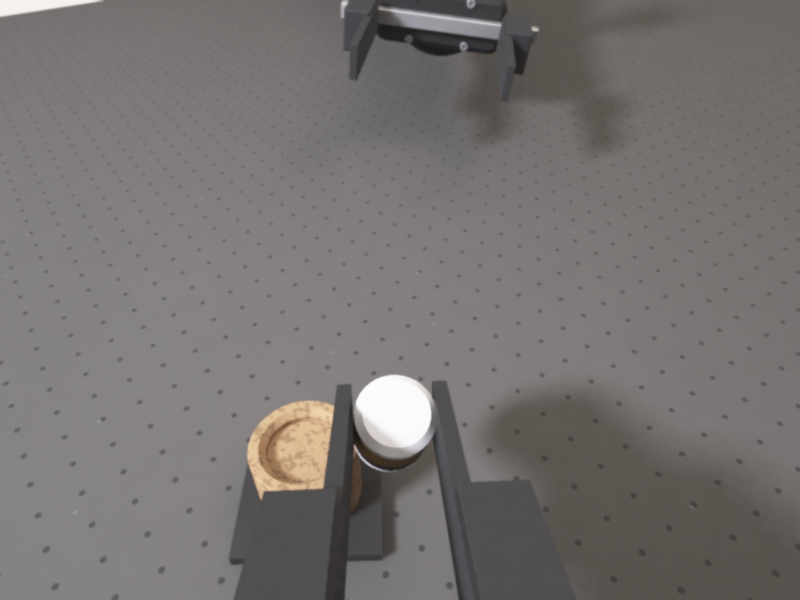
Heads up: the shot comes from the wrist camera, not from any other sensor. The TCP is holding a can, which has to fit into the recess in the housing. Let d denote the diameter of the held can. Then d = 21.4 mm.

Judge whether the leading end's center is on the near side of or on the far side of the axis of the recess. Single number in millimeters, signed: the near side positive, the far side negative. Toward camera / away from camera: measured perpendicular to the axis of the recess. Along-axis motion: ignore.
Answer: +7.9
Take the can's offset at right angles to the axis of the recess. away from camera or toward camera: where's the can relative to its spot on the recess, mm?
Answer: toward camera, 7.9 mm
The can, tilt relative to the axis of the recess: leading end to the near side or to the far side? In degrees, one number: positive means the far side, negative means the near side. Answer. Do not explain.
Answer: +22
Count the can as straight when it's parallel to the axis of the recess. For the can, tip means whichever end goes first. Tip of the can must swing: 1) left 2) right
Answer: 2
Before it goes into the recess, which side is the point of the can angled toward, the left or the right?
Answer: It's angled toward the left.
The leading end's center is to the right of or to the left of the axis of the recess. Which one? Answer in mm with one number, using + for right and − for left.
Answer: +25.7
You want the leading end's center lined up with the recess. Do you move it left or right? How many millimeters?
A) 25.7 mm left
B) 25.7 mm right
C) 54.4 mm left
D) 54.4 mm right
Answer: A
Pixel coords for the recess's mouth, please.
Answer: (303, 444)
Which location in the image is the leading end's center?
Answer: (389, 435)
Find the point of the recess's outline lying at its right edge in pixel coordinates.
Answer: (340, 438)
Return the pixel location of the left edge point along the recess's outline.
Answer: (264, 449)
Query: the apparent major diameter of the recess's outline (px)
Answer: 78 px
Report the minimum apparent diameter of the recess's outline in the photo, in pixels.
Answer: 63 px
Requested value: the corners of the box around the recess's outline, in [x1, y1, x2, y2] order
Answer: [264, 413, 340, 478]
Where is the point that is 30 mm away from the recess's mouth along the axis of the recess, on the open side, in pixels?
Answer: (289, 380)
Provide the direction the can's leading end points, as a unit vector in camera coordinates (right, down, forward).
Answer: [-0.09, 0.45, 0.89]
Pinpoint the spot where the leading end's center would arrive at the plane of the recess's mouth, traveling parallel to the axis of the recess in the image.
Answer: (389, 453)
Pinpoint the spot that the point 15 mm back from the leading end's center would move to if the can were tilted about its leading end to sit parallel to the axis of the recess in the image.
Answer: (388, 403)
